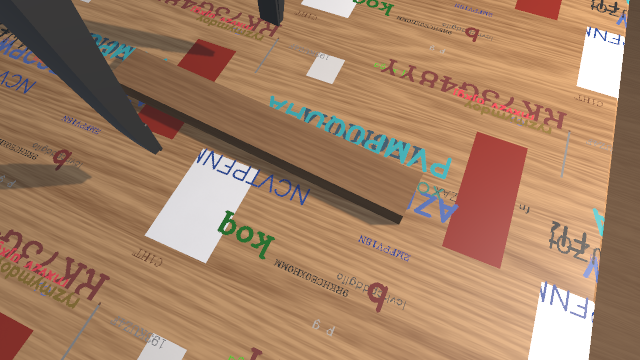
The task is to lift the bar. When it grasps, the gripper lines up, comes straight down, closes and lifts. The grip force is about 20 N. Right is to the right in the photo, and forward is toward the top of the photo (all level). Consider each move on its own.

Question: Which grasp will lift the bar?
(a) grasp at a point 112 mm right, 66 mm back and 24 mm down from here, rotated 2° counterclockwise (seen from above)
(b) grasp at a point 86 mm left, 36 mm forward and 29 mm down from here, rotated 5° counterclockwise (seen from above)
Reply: (a)

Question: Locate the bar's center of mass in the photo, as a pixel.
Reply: (255, 127)

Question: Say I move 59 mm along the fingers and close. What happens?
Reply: A finger hits the table on the way in.

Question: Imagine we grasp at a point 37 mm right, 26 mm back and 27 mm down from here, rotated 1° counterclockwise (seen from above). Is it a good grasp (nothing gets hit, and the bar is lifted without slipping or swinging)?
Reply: Yes.
